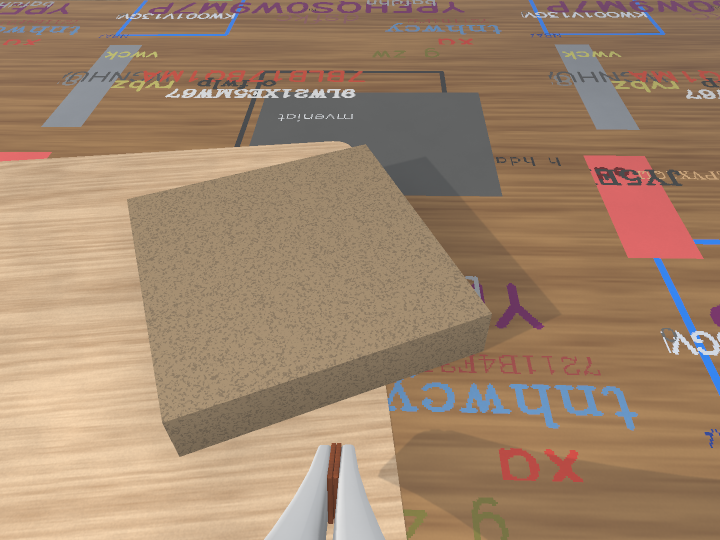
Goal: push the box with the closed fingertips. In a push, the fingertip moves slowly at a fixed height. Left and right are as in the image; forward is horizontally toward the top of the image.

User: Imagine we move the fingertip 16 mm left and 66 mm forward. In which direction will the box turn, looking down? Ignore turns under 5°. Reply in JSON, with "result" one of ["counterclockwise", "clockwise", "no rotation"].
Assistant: {"result": "no rotation"}

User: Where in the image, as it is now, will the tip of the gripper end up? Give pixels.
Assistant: [301, 305]

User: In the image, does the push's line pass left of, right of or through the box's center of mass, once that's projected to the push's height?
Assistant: Through it
